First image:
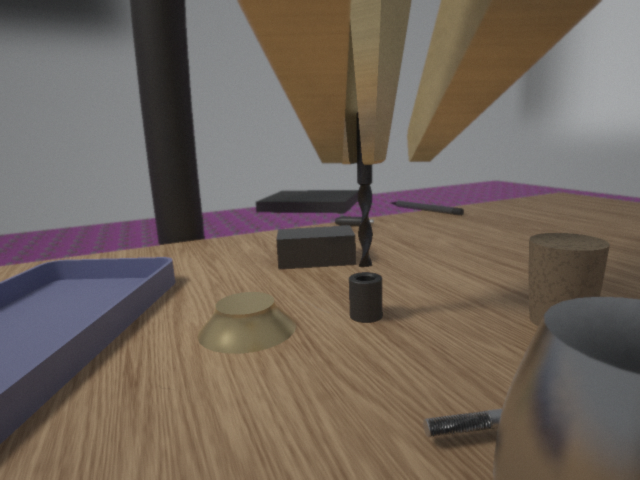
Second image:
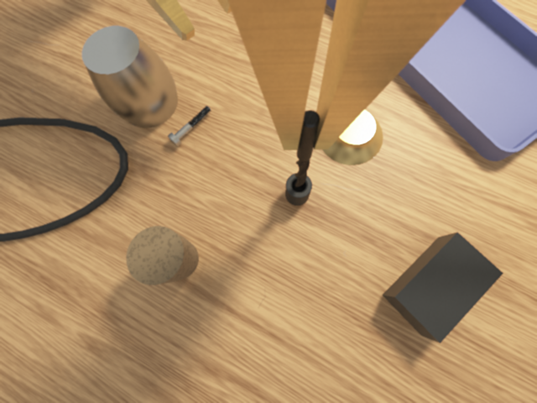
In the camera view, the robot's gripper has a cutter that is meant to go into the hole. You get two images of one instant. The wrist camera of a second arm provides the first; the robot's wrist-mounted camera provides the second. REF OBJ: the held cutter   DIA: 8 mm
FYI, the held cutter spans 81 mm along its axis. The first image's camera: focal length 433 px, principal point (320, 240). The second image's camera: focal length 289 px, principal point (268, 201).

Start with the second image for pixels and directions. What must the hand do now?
It's lined up and straight, so slide it straight in.
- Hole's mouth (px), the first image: (365, 277)
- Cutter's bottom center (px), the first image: (365, 266)
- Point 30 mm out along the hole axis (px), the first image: (364, 223)
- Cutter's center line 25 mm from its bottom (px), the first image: (365, 221)
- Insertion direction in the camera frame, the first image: [0.04, 0.97, 0.25]
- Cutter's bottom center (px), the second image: (299, 182)
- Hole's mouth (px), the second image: (299, 184)
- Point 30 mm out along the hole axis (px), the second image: (302, 168)
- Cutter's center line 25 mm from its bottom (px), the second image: (301, 168)
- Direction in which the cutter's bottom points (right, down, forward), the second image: [0.05, 0.26, 0.97]
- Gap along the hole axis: 6.4 mm
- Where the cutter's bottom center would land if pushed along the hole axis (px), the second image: (298, 185)
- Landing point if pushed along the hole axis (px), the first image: (365, 277)
